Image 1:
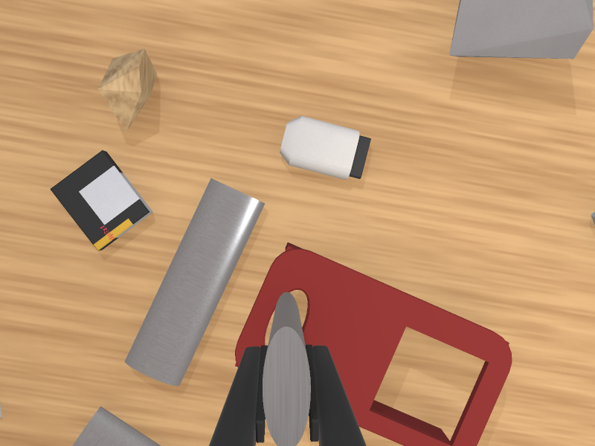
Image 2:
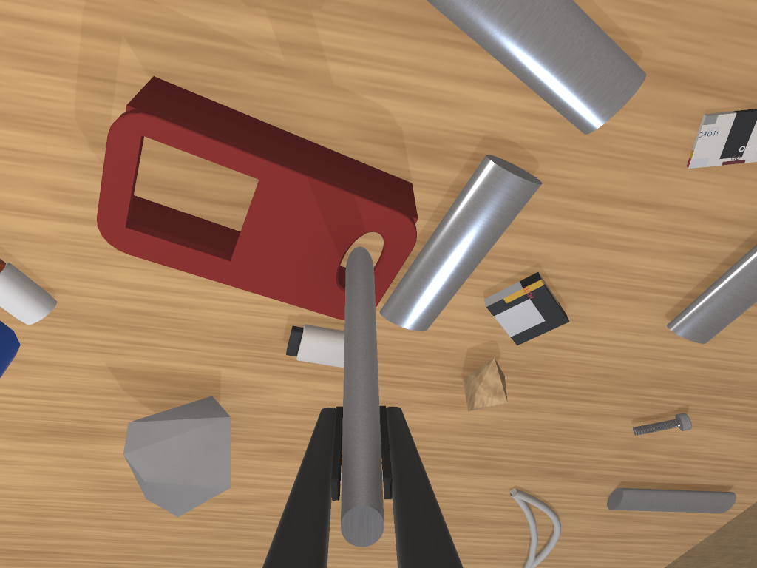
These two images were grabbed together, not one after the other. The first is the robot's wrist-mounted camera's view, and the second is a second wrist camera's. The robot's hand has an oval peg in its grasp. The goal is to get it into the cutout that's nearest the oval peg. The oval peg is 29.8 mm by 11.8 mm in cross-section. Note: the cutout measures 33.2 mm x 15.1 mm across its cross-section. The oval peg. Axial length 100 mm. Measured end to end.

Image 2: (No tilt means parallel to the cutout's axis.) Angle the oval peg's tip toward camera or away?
away

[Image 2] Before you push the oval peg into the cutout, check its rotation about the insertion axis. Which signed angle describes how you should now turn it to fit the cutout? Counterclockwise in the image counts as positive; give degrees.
-24°
